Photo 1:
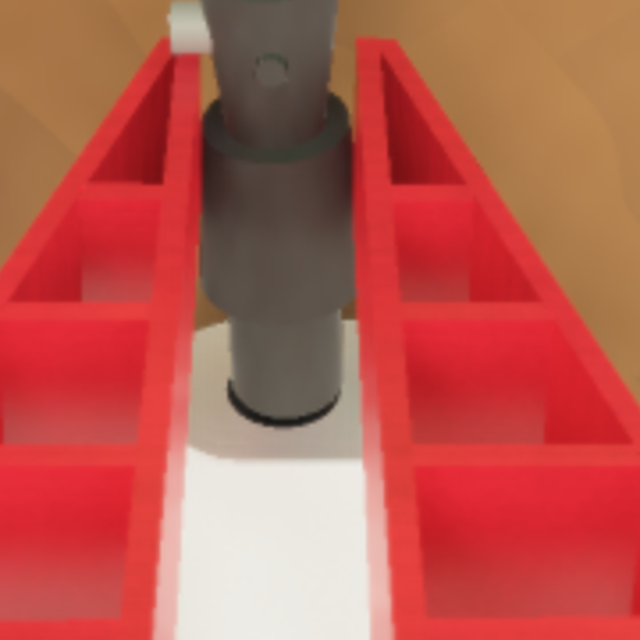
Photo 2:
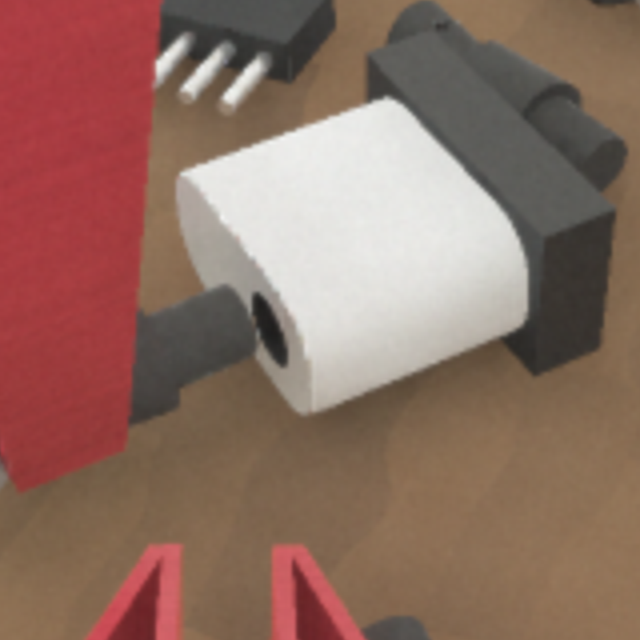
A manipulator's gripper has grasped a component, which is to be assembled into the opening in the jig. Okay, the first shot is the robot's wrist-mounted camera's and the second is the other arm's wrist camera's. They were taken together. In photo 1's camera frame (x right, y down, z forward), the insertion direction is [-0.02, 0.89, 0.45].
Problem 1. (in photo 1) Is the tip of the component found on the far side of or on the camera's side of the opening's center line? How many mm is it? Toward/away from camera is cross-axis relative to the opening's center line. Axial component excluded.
Camera's side, 3.9 mm

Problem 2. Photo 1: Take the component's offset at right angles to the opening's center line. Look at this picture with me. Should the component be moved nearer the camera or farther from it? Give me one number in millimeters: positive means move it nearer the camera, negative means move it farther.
-3.9 mm

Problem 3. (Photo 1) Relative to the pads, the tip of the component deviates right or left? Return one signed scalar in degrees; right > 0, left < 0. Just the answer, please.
+3

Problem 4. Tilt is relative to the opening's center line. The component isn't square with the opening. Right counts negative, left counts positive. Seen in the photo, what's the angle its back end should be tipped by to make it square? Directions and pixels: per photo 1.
-3°

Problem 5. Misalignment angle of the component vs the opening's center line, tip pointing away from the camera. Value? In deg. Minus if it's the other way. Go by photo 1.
0
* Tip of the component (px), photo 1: [288, 381]
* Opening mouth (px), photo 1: [283, 388]
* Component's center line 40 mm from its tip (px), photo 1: [271, 42]
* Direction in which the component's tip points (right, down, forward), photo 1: [0.02, 0.89, 0.46]
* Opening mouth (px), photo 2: [269, 330]
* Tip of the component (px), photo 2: [239, 319]
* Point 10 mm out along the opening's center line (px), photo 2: [206, 355]
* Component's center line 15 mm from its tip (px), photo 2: [144, 360]
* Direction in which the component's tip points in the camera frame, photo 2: [0.87, -0.39, 0.31]
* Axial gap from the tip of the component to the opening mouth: 4.3 mm
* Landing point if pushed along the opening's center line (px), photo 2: [266, 308]
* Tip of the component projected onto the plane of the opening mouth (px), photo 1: [287, 414]

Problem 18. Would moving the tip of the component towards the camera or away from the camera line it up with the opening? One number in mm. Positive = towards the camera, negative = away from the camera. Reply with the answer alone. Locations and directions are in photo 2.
-2.6

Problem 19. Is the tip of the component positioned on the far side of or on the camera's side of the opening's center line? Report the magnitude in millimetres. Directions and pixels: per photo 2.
Camera's side, 2.6 mm

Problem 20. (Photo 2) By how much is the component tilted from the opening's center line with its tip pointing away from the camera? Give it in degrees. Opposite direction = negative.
+2

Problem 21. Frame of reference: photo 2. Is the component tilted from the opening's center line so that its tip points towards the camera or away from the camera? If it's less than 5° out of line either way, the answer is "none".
none

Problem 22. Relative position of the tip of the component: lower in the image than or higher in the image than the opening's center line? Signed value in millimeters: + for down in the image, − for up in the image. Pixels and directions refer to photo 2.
-3.0

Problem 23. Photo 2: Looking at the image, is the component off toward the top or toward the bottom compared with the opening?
It's off toward the top of the image.
